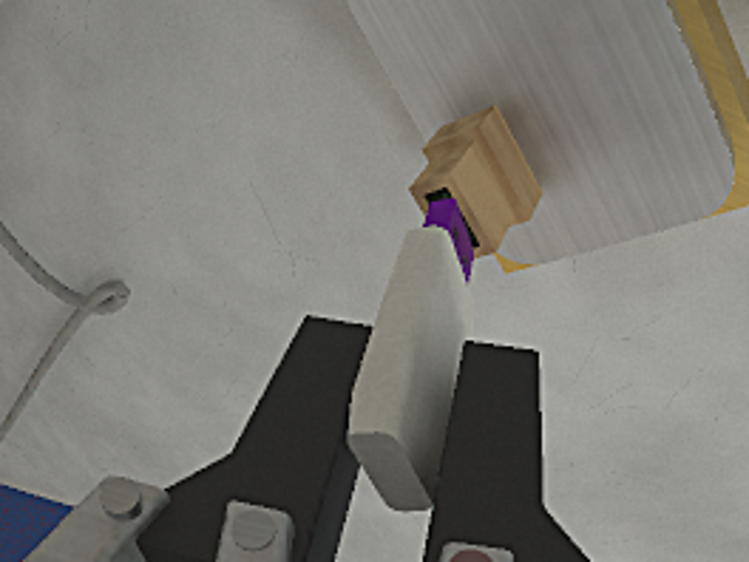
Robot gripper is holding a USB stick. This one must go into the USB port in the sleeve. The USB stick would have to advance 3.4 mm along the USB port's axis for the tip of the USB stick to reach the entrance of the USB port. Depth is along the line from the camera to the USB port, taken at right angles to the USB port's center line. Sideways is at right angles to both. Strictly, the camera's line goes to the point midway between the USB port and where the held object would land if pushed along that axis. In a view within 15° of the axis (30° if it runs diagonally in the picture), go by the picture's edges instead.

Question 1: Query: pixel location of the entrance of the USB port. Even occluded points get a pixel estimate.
(452, 220)
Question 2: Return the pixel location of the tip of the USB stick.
(452, 228)
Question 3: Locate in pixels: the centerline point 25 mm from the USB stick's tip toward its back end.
(426, 330)
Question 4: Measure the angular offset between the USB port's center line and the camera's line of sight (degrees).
38°
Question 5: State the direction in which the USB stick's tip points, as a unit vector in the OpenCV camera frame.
[0.09, -0.60, 0.79]
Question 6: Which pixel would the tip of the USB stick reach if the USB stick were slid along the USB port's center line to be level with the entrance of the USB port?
(459, 218)
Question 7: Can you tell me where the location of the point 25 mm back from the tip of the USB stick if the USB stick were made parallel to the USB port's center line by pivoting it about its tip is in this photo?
(394, 321)
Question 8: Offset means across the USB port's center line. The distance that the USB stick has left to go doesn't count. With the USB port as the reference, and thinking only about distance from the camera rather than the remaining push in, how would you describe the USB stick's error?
Closer to the camera than the target
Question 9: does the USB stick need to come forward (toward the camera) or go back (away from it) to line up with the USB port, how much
back, 1 mm
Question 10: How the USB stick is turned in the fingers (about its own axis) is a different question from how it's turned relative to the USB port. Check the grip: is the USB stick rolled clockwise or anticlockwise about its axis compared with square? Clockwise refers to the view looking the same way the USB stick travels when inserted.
Anticlockwise
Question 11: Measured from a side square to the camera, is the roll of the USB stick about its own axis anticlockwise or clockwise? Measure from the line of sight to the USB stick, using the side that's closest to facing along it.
Anticlockwise
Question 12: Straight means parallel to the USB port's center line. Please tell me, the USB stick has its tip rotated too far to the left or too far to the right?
Too far to the left.
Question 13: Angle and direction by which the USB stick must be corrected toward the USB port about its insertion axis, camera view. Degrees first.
15° counterclockwise
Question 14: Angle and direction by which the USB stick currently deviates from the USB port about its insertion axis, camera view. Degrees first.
15° clockwise
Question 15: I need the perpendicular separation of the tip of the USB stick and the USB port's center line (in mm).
2 mm
